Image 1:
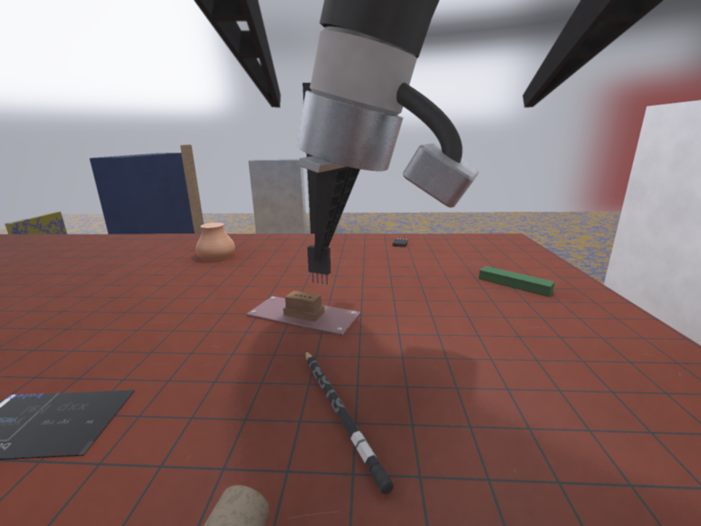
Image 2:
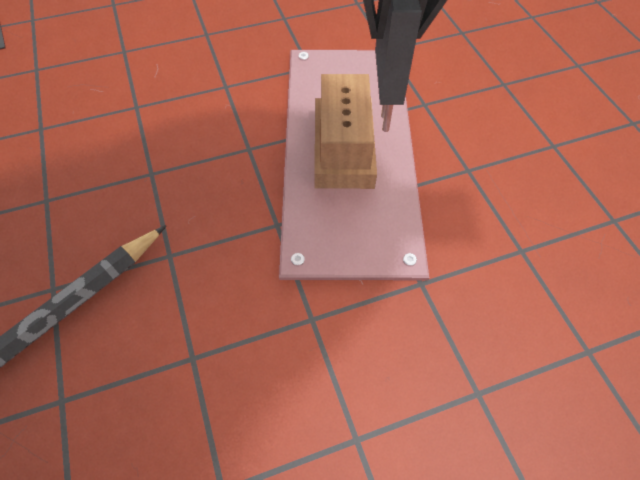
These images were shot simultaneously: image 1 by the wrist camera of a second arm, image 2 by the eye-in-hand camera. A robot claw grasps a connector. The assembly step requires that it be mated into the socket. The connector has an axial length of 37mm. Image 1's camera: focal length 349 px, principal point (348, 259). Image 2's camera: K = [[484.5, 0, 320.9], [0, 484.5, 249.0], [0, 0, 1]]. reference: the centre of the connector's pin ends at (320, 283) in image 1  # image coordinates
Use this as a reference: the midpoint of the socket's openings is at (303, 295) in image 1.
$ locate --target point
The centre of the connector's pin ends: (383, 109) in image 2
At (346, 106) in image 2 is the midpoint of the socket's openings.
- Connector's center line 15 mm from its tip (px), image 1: (319, 268)
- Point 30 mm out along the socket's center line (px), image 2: (351, 18)
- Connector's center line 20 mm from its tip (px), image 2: (392, 48)
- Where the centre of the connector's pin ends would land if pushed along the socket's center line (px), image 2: (379, 139)
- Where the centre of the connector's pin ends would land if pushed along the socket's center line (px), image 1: (320, 294)
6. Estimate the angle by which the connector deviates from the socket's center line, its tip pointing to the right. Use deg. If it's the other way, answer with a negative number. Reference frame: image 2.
0
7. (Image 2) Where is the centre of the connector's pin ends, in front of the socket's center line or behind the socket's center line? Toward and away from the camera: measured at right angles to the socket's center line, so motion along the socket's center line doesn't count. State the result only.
In front
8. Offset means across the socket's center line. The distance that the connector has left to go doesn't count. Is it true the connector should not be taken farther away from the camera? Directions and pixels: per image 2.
No
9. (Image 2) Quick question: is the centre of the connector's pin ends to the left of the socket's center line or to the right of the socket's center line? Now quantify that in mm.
11.3 mm right
